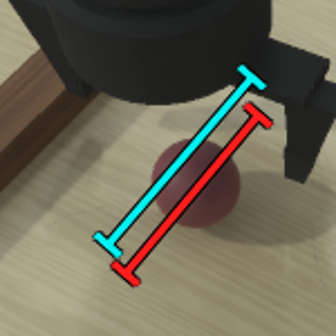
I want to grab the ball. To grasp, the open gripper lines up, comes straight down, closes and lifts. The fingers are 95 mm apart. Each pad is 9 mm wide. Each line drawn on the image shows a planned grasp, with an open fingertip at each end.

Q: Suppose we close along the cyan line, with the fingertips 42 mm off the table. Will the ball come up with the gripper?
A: No.
